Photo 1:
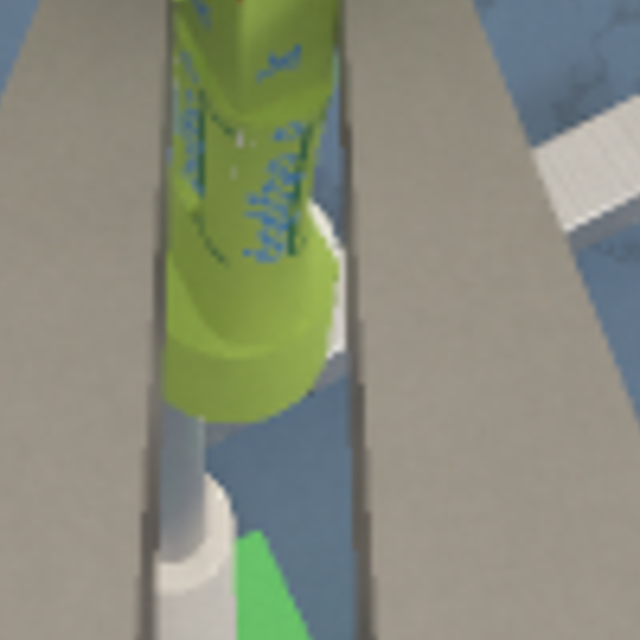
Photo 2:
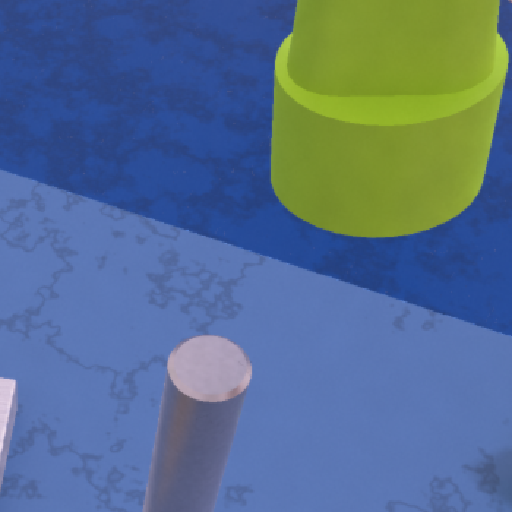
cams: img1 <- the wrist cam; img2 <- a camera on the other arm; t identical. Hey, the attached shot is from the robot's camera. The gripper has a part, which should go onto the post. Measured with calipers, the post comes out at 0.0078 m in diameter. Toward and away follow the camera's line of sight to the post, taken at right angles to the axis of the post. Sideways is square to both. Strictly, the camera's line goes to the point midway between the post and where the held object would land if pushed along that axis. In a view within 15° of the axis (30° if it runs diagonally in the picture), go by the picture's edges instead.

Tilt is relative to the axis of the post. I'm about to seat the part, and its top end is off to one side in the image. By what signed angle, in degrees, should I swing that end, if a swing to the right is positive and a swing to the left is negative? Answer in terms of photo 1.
-3.3°
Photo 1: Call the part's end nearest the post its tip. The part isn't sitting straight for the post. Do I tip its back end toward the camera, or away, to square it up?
Toward
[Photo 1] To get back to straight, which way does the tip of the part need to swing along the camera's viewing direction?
Away from the camera
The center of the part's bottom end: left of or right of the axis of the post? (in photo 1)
Right
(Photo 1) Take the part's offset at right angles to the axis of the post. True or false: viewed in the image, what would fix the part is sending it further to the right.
False
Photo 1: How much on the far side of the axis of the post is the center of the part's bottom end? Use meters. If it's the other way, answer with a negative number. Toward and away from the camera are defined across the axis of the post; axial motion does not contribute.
-0.0073
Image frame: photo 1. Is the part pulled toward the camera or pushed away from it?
pulled
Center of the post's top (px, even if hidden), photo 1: (152, 342)
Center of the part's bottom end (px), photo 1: (230, 329)
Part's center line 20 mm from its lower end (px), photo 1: (240, 187)
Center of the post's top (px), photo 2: (210, 364)
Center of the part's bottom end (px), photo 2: (373, 173)
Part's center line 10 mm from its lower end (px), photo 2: (387, 61)
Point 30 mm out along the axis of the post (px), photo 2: (262, 130)
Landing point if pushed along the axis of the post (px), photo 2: (312, 350)
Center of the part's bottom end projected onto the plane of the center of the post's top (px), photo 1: (232, 423)
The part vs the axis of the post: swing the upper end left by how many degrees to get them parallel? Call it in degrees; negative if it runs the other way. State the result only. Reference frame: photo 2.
-8.8
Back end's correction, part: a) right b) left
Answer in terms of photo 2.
a
